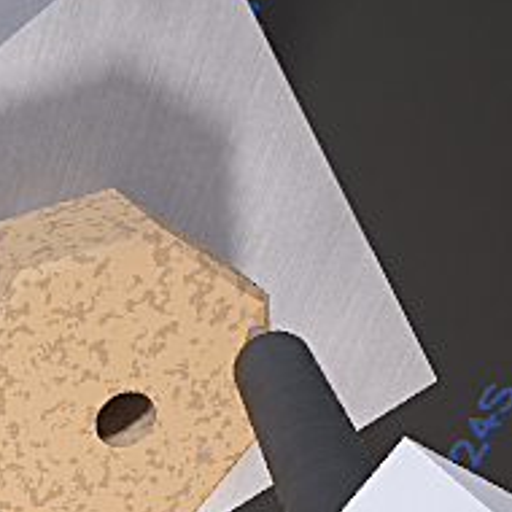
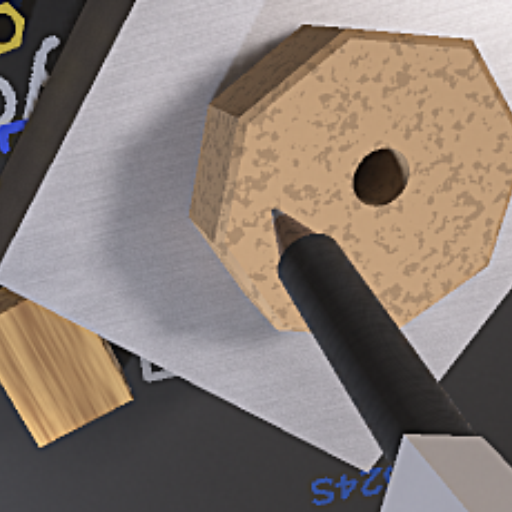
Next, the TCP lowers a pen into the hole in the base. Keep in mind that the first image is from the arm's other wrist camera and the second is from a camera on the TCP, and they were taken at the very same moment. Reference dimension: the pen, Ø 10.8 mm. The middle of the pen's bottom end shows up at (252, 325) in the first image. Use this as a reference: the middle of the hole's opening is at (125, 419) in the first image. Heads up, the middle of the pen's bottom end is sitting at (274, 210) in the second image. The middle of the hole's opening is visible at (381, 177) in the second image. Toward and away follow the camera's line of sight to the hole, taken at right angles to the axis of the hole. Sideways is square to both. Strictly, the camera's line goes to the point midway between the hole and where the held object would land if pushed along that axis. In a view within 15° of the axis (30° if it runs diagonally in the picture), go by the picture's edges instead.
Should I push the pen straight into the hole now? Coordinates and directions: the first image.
Not yet. Tilt the pen's rear end 15° to the right and 2° toward the bottom of the picture, pivoting on its leading end. Shift the pen 0.009 m to the left and 0.026 m toward the bottom of the picture. Then push it straight in.
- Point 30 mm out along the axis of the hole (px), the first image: (180, 493)
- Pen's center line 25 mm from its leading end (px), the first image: (277, 377)
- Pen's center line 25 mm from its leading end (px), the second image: (317, 276)
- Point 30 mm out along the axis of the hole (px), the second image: (441, 204)
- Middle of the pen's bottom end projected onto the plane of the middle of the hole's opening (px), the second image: (245, 189)
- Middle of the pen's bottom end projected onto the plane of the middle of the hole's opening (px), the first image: (202, 281)
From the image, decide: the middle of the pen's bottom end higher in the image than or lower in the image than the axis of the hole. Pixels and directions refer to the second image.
Lower
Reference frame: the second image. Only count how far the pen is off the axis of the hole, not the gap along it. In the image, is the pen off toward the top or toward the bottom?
Bottom
